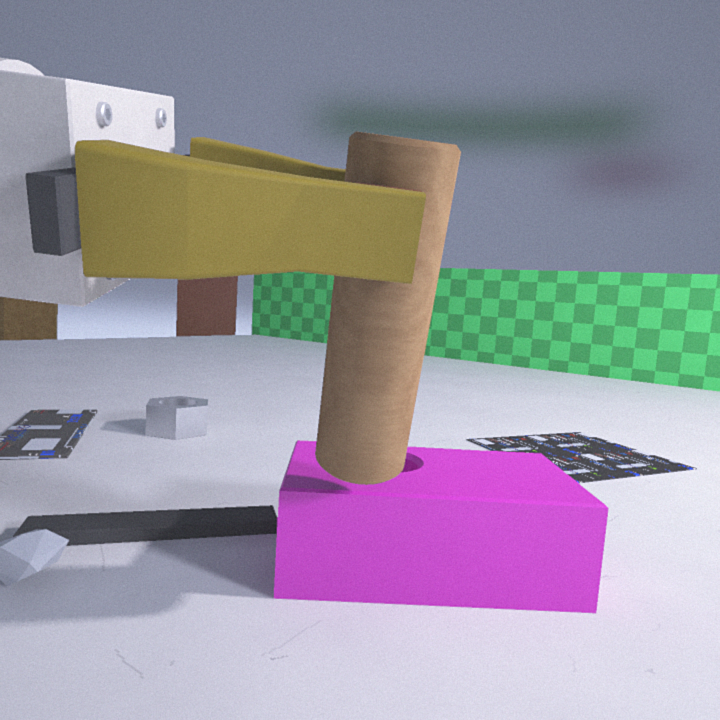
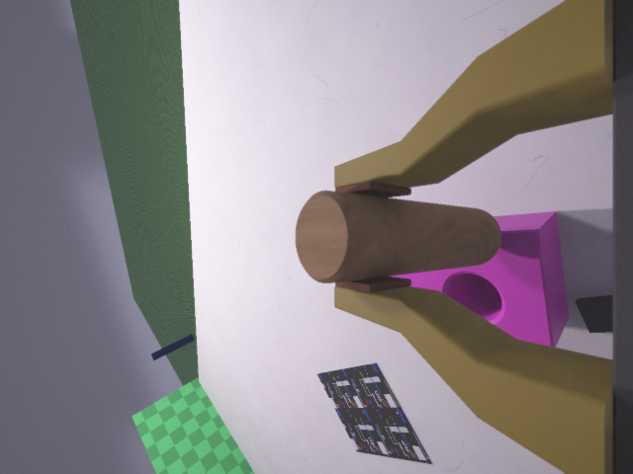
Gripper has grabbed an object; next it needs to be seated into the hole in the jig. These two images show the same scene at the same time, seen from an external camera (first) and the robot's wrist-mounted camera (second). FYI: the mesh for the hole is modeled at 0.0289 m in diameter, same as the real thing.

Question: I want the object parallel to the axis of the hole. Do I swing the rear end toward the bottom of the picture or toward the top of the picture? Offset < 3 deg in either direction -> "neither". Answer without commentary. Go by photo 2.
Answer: down
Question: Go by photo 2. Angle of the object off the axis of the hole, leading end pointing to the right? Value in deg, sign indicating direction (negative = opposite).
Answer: 8
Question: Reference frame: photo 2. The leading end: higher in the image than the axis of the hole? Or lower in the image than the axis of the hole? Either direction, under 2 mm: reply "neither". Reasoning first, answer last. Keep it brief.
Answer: Leading end at (471, 236), hole at (471, 299)
Gap along the axis ≈ 10.4 mm
Pushed straight in, it lands at (479, 231)
Its miss has a component of 67.4 px toward the top of the picture
Scale that way ≈ 1.71 px/mm
Offset = 67.4 / 1.71 = 39.4 mm
Answer: higher
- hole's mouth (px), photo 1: (380, 459)
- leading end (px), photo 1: (359, 460)
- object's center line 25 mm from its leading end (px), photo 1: (369, 388)
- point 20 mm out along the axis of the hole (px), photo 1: (384, 407)
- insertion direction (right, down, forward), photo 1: [-0.06, 0.99, 0.11]
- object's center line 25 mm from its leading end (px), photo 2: (443, 236)
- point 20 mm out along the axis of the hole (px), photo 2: (455, 315)
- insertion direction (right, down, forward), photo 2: [0.72, -0.28, 0.64]
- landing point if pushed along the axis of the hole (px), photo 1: (357, 492)
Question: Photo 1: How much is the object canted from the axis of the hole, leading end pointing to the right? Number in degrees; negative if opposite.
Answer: -4
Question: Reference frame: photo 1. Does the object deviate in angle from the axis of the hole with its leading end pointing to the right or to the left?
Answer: left
